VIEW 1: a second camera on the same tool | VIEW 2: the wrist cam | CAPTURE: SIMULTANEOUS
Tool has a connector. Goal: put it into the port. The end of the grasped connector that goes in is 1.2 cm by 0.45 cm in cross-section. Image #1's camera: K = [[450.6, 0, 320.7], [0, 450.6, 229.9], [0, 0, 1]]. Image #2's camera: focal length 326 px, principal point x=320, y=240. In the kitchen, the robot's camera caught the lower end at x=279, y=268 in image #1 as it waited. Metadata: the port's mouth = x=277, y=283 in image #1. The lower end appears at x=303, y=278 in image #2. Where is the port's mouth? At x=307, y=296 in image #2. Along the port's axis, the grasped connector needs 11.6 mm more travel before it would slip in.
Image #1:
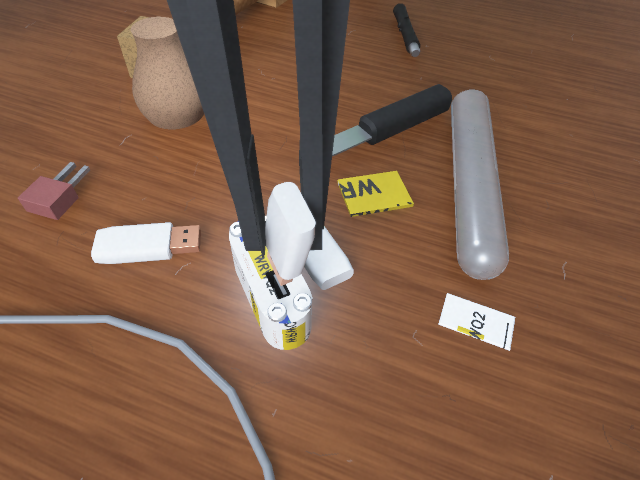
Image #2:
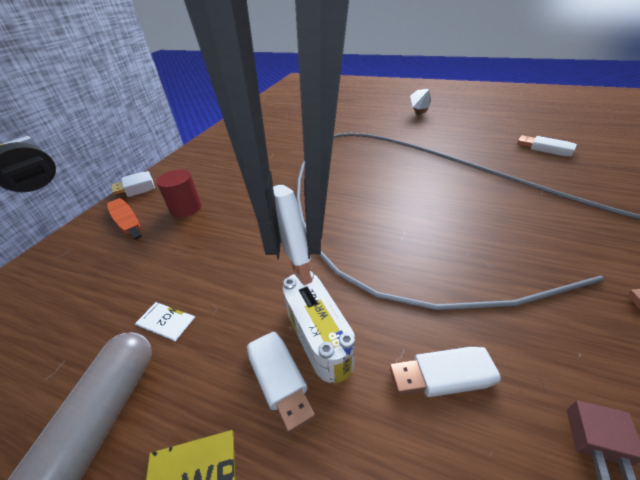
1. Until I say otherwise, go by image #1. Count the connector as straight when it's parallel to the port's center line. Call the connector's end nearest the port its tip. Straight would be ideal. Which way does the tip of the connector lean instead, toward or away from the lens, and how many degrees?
Away from the lens, 14.0°
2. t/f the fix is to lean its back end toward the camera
false
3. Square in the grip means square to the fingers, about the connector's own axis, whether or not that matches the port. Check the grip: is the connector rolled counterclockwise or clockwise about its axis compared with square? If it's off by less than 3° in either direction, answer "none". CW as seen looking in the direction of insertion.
Counterclockwise
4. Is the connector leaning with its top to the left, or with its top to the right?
Top to the right
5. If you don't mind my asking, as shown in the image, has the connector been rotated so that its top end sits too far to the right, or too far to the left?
Its top end sits 6.2° too far to the right.
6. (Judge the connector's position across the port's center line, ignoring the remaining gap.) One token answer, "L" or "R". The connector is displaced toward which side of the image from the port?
R
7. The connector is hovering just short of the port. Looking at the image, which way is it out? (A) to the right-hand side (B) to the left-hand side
A
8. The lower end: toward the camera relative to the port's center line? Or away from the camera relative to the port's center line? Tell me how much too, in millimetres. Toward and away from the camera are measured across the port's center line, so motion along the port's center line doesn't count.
2 mm toward
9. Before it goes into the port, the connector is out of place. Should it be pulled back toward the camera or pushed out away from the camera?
Pushed out
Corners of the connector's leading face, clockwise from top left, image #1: x=266, y=256, x=278, y=251, x=292, y=281, x=280, y=286
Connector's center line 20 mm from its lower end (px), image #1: x=285, y=244
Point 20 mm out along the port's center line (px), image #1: x=275, y=250
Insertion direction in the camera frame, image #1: [-0.03, 0.64, 0.77]
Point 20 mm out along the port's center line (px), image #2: x=304, y=267
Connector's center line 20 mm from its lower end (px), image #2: x=293, y=240
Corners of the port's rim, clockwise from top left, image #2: x=297, y=289, x=307, y=285, x=318, y=303, x=308, y=308
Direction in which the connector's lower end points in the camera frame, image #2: [0.19, 0.87, 0.46]
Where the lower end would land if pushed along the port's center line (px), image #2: x=305, y=294
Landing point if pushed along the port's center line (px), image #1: x=280, y=287
